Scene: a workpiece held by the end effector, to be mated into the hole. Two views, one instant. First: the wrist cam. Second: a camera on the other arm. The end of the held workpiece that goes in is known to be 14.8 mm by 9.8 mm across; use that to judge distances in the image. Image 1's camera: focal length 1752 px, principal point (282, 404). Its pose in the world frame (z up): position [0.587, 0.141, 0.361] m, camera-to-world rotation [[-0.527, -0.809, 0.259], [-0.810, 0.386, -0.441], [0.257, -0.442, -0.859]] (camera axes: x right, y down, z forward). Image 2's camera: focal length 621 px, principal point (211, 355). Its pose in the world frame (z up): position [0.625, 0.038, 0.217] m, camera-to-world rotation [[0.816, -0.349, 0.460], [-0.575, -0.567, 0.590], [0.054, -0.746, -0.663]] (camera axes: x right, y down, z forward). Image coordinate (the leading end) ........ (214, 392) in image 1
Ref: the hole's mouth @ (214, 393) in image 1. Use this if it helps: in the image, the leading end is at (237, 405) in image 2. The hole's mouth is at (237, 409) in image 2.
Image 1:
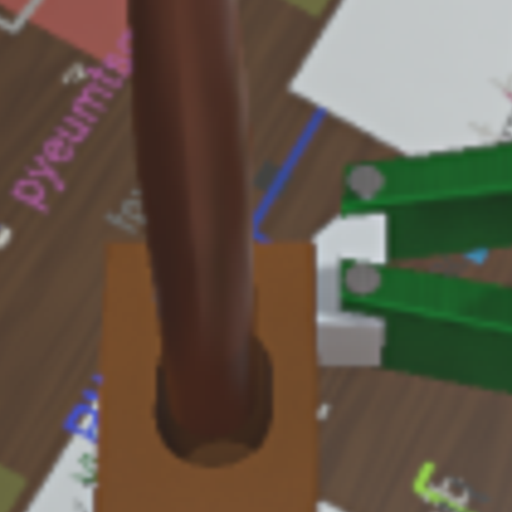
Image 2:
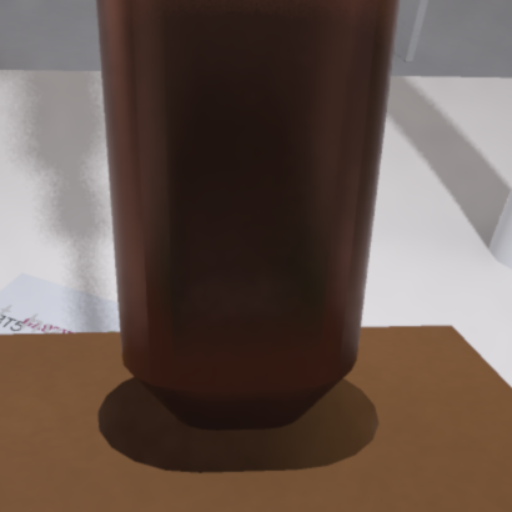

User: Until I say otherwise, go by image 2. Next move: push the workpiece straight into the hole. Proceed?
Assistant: Yes. It's lined up and straight, so push it straight in.
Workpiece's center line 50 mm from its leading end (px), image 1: (193, 150)
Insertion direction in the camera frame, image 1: [0.00, 0.42, 0.91]
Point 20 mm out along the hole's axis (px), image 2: (245, 82)
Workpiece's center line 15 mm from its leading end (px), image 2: (243, 174)
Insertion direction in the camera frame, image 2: [0.00, 0.89, 0.45]
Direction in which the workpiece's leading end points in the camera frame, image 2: [0.00, 0.89, 0.45]
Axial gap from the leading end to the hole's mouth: 0 mm
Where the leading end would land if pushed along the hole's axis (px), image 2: (237, 409)
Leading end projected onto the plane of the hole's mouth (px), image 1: (214, 393)
